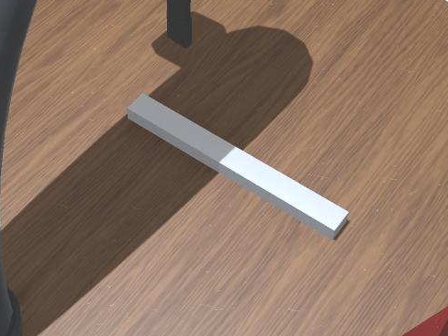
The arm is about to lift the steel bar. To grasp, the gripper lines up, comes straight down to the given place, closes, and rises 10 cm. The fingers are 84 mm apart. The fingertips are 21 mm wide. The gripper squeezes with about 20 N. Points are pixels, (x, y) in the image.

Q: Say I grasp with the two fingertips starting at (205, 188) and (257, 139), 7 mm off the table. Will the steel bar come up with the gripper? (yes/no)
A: yes
